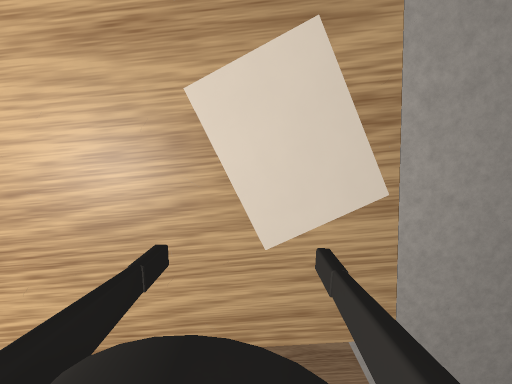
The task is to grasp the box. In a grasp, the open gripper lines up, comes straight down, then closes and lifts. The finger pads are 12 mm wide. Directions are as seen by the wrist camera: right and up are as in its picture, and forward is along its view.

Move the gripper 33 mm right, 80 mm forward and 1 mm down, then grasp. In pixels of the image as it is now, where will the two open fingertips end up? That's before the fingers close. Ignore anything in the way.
(234, 230) and (322, 232)

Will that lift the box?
No.

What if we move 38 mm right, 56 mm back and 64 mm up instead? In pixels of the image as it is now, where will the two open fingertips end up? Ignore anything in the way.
(204, 122) and (477, 126)

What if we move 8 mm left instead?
(157, 255) and (303, 258)

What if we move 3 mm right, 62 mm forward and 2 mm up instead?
(201, 231) and (298, 233)

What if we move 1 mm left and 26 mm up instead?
(167, 215) and (313, 218)
